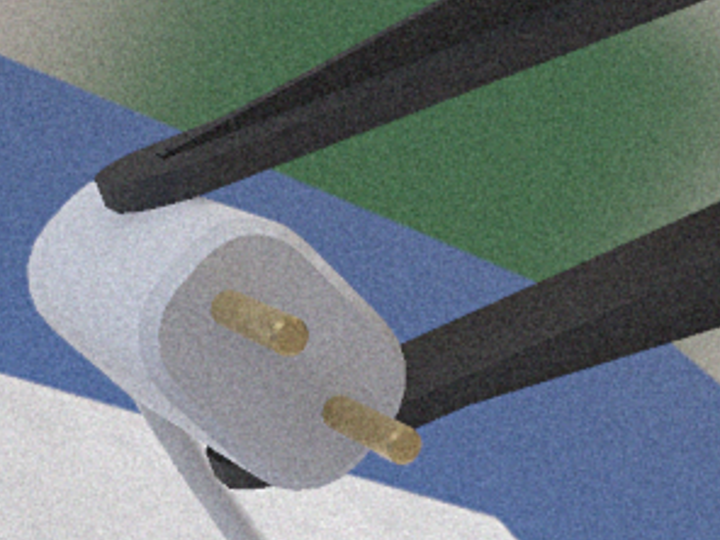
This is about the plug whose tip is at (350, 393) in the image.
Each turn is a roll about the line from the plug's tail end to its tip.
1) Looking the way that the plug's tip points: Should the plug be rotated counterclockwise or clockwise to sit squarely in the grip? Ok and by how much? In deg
26 deg counterclockwise
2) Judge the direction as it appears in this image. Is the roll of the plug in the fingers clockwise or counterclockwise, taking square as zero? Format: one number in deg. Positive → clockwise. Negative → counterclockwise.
-26
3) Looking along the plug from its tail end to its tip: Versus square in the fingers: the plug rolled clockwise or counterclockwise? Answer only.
Clockwise
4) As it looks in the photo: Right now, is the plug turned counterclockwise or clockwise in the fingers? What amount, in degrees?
26 deg counterclockwise
